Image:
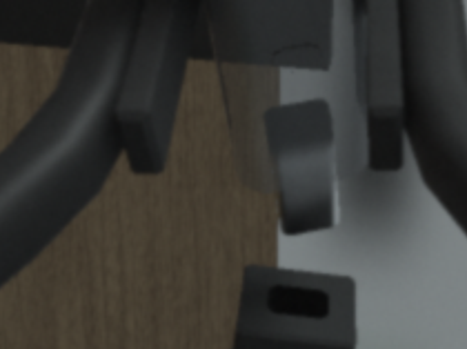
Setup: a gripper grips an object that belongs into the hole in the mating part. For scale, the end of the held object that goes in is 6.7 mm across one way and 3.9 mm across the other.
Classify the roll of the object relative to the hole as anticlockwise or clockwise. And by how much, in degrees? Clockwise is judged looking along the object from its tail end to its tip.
12 degrees anticlockwise

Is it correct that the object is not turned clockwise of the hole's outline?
Yes

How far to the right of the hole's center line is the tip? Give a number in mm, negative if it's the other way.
0

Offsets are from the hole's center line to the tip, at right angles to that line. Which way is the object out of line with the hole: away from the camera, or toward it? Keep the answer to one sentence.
It is out of line away from the camera.

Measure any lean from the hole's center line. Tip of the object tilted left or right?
Right

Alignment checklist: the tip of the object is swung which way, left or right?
right

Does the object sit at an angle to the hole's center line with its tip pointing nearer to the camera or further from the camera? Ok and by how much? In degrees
18 degrees further

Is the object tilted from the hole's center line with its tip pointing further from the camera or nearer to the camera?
further
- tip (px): [308, 217]
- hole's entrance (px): [298, 301]
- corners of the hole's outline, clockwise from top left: [268, 283], [329, 290], [329, 320], [265, 312]
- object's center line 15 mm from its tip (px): [299, 129]
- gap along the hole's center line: 11 mm
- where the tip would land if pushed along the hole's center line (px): [295, 293]
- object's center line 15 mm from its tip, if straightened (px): [328, 102]
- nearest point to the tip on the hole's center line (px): [311, 225]
